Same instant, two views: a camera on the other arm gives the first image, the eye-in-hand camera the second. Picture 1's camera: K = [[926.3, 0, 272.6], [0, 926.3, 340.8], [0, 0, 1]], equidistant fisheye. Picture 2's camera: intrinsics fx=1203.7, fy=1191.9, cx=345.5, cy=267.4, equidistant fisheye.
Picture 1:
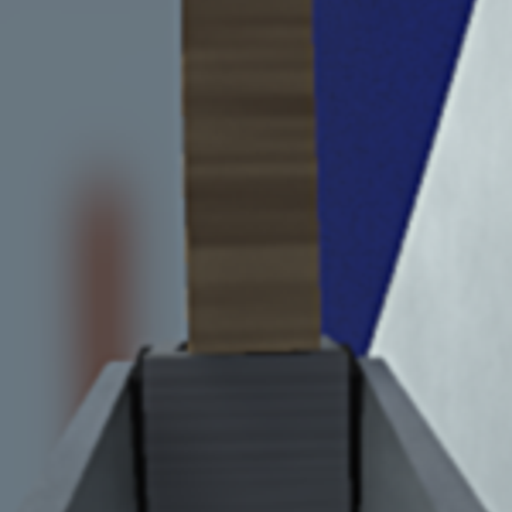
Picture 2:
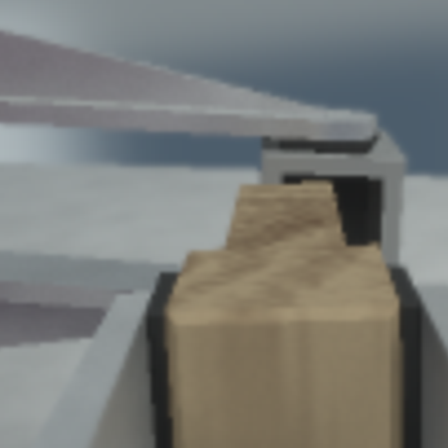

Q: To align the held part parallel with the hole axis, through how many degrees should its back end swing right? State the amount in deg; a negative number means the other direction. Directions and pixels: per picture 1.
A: 0
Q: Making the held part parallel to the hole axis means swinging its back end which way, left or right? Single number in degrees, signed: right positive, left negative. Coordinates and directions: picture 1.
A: 0
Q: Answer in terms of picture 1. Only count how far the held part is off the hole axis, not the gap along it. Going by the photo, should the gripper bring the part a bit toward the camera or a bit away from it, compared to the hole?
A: A bit away from the camera, 7.2 mm.
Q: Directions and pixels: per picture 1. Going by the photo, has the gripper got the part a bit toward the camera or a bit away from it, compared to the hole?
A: A bit toward the camera, 7.2 mm.
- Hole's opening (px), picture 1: (245, 344)
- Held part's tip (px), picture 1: (250, 346)
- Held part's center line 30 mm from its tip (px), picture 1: (244, 100)
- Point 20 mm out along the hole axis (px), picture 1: (242, 189)
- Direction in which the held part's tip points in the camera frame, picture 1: [0.03, 1.00, 0.08]
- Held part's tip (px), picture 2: (287, 228)
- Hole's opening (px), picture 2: (330, 225)
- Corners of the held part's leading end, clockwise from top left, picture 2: (240, 185), (331, 182), (333, 270), (243, 273)
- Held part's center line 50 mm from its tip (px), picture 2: (286, 302)
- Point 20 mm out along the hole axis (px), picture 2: (336, 251)
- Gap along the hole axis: 0.3 mm
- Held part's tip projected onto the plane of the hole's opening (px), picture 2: (287, 227)
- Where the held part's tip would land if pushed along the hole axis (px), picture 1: (250, 348)
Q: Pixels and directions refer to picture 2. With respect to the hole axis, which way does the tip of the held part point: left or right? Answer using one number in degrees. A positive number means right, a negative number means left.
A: 1
